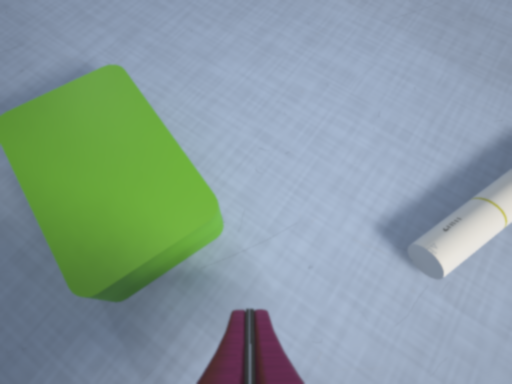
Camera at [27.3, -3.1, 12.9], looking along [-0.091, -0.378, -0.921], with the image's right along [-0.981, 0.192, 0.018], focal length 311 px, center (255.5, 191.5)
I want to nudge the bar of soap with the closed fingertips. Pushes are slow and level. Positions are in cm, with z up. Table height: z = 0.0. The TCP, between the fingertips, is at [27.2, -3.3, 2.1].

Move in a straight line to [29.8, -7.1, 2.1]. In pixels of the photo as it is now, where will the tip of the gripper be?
[161, 219]

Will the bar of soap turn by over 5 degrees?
No.

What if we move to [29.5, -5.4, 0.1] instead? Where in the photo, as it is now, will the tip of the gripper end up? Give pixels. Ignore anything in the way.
[186, 272]
